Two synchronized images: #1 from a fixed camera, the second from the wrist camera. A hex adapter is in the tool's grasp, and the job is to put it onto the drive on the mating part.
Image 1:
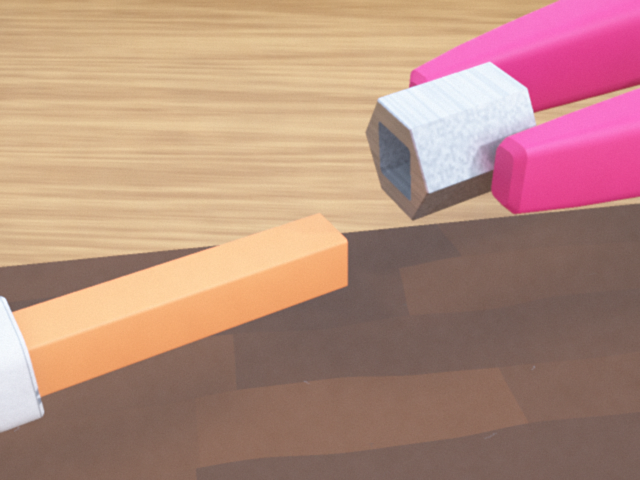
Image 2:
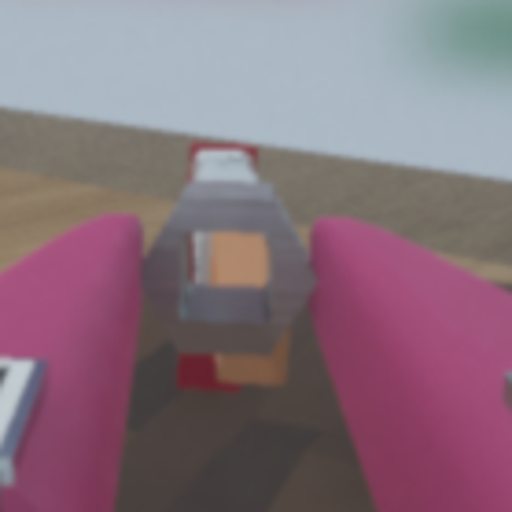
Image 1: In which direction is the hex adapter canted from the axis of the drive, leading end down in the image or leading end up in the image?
Down
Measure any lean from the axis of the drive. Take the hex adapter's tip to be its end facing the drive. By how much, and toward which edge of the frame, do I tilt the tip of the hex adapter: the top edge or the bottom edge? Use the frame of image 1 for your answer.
2° toward the top edge
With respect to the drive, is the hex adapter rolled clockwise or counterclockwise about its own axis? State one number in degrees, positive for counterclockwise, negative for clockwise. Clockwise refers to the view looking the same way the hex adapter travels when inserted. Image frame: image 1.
2
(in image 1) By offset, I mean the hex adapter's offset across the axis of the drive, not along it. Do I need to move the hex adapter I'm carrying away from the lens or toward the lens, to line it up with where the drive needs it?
I need to move it away from the lens.
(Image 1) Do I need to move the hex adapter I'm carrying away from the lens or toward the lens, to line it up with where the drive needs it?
I need to move it away from the lens.
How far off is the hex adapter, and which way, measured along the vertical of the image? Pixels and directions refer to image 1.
13.8 mm toward the top
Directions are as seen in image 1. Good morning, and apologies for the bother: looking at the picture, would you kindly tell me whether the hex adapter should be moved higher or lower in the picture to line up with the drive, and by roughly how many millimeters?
Lower, by 13.8 mm
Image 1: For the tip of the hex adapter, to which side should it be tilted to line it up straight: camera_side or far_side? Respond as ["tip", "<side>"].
["tip", "camera_side"]
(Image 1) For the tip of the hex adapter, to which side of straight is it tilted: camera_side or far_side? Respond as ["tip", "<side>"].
["tip", "far_side"]
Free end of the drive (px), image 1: (332, 249)
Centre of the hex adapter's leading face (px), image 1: (394, 161)
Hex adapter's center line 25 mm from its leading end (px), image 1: (496, 125)
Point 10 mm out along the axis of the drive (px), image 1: (371, 236)
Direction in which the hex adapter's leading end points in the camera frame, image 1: [-0.90, 0.33, -0.29]
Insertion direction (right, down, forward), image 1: [-0.87, 0.29, -0.39]
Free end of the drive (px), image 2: (253, 351)
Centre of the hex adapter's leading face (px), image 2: (228, 247)
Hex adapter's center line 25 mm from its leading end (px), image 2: (225, 274)
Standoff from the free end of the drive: 11.1 mm
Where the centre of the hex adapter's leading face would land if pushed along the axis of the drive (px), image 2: (226, 232)
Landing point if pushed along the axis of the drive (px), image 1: (348, 175)
